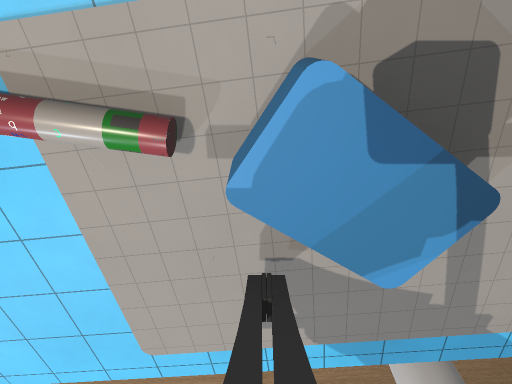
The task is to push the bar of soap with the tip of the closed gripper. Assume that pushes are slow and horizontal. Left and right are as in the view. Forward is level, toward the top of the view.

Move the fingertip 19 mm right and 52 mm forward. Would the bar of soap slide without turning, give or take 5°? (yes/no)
no

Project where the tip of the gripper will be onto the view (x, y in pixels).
[314, 193]

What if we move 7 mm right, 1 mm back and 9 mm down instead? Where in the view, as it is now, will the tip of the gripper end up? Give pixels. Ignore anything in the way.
[279, 272]
